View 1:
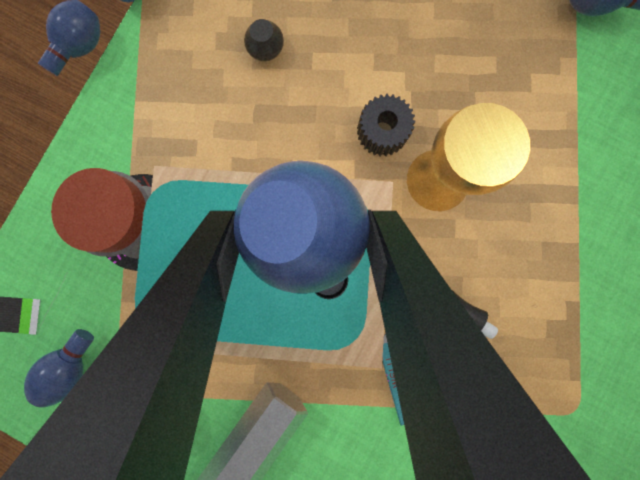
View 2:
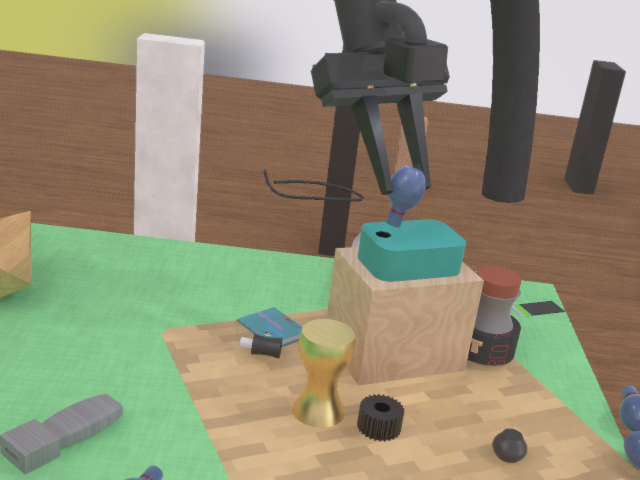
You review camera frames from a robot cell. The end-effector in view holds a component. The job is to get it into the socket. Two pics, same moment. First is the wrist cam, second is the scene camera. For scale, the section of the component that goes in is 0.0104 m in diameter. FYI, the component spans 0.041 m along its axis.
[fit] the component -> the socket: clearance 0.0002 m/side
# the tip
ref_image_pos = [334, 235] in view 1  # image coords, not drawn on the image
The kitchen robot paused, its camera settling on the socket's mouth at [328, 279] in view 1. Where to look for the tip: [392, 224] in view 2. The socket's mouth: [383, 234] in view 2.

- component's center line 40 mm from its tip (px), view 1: [278, 222]
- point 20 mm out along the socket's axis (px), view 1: [331, 282]
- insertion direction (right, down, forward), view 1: [0.03, 0.07, 1.00]
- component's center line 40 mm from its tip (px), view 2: [413, 169]
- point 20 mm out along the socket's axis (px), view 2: [387, 208]
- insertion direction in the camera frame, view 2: [-0.11, 0.90, 0.41]
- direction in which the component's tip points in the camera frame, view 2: [-0.32, 0.91, 0.26]
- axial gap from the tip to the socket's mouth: 12.9 mm
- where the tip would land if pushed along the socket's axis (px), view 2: [390, 241]
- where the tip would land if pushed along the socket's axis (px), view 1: [332, 239]

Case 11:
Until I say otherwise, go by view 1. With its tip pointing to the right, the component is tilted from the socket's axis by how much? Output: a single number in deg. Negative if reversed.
15

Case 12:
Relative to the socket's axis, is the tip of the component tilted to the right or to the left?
right

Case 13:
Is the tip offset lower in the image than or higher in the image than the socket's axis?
higher

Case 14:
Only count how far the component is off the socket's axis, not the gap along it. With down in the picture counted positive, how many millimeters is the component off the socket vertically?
-11.8 mm

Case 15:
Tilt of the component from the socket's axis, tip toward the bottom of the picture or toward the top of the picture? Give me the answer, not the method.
up

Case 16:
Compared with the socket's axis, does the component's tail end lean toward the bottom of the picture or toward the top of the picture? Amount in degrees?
down, 2°

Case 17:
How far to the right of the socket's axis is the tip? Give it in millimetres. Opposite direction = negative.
1.2

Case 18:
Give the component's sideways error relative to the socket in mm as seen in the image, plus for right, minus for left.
+1.2 mm

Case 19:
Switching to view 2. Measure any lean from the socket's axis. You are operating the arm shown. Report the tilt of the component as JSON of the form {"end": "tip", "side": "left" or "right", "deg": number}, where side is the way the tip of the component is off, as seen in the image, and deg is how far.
{"end": "tip", "side": "left", "deg": 11}

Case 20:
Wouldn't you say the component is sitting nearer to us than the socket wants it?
Yes
